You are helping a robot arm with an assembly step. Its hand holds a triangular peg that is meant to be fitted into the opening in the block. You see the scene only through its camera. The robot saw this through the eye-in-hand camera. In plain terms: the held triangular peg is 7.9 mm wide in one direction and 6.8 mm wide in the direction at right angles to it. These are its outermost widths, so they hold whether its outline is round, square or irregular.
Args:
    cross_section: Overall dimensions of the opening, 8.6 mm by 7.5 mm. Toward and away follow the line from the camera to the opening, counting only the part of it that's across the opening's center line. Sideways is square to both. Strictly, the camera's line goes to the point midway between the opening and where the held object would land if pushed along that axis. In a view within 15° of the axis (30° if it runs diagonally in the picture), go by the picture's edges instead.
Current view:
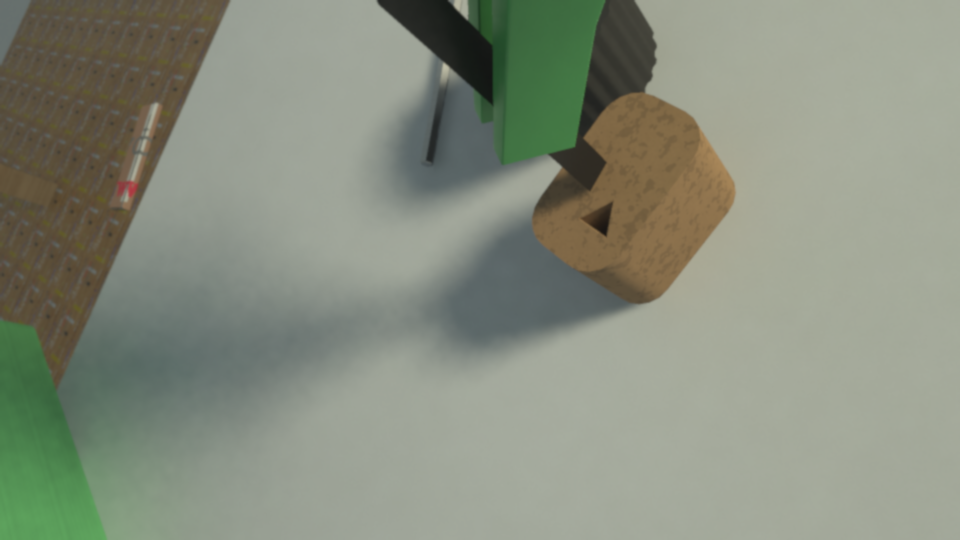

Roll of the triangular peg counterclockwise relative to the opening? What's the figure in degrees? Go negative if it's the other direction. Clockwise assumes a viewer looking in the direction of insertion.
-22
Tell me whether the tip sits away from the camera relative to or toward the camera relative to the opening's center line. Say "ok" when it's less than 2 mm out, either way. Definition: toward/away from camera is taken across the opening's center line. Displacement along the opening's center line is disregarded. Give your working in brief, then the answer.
Tip at (591, 174), opening at (599, 218)
Gap along the axis ≈ 0.1 mm
Pushed straight in, it lands at (591, 174)
Its miss has a component of 35.3 px away from the camera
Scale that way ≈ 3.63 px/mm
Offset = 35.3 / 3.63 = 9.7 mm
=> Away
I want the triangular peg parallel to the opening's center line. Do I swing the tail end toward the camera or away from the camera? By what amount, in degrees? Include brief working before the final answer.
If it were straight, the triangular peg would be seen about 35° from end-on
It's seen about 35° from end-on
Its tail end leans 35 - 35 = 0°
=> 0°
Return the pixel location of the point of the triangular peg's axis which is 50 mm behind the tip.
(471, 61)
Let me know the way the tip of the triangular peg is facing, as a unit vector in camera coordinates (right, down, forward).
[0.55, 0.27, 0.79]
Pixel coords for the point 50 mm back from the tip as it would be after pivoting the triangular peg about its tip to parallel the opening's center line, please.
(471, 61)
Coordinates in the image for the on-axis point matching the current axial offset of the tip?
(598, 218)
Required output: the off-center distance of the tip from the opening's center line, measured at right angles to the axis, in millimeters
11.6 mm
